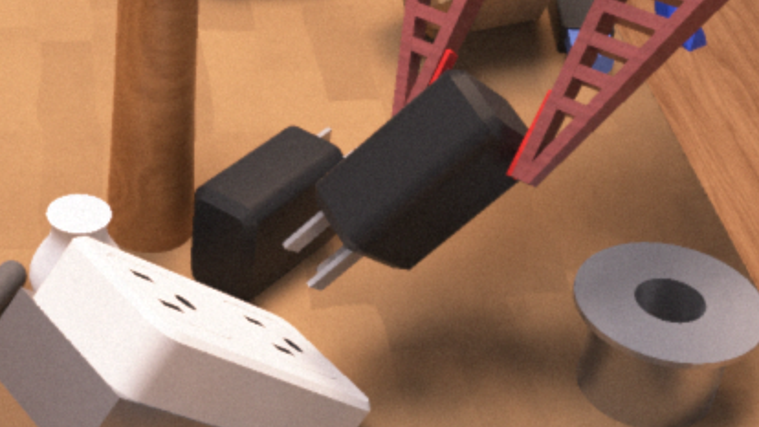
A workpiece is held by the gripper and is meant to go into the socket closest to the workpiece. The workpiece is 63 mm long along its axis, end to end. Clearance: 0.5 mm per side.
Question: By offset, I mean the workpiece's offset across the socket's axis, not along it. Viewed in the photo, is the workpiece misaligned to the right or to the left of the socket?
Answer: Left

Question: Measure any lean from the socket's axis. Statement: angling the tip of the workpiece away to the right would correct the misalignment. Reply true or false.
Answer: true

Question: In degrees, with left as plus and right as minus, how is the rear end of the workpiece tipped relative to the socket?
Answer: -13.6°

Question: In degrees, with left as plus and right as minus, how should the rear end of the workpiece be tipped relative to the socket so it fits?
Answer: +13.6°

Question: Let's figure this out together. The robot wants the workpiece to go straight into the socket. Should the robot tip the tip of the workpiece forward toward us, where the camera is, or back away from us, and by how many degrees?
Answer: Forward toward us, 8.0 degrees.

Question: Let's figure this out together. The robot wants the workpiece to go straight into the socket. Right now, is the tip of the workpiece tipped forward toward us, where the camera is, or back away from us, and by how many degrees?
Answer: Back away from us, 8.0 degrees.
